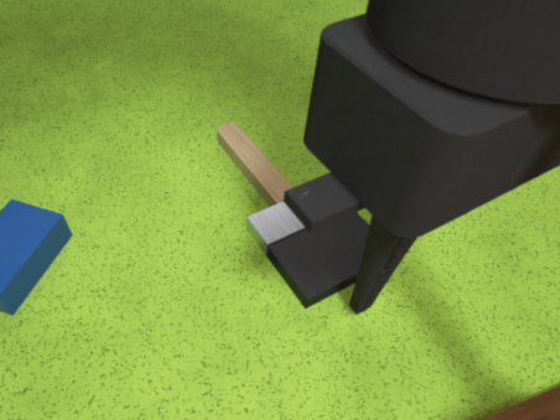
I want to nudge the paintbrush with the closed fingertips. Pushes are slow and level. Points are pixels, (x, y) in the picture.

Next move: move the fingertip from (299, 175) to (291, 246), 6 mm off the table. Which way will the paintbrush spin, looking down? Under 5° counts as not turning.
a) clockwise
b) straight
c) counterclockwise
b
